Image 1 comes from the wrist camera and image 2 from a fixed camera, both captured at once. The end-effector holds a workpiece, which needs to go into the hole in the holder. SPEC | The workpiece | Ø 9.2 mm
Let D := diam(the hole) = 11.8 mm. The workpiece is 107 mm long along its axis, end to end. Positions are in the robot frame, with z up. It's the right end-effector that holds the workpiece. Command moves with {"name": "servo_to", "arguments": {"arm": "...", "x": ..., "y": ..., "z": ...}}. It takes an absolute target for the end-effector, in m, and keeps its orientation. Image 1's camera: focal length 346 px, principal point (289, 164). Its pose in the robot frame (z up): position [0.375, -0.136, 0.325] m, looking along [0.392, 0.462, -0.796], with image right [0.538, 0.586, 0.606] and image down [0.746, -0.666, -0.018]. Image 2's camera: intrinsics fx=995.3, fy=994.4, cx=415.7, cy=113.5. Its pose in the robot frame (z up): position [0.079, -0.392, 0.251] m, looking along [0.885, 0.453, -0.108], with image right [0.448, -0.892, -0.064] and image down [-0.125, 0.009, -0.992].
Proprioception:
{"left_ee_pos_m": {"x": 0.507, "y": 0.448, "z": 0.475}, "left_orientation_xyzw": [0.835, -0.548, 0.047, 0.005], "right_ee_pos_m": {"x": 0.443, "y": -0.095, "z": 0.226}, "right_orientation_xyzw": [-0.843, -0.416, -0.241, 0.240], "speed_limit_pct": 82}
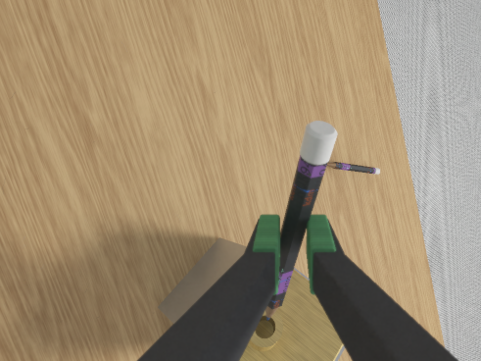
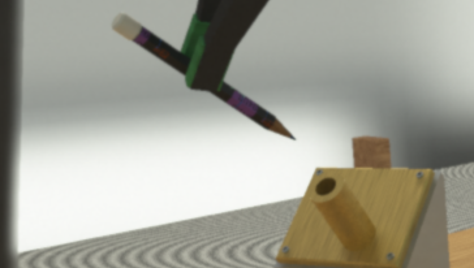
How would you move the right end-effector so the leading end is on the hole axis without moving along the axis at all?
{"name": "servo_to", "arguments": {"arm": "right", "x": 0.443, "y": -0.094, "z": 0.226}}

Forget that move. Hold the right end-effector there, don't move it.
{"name": "servo_to", "arguments": {"arm": "right", "x": 0.443, "y": -0.095, "z": 0.226}}
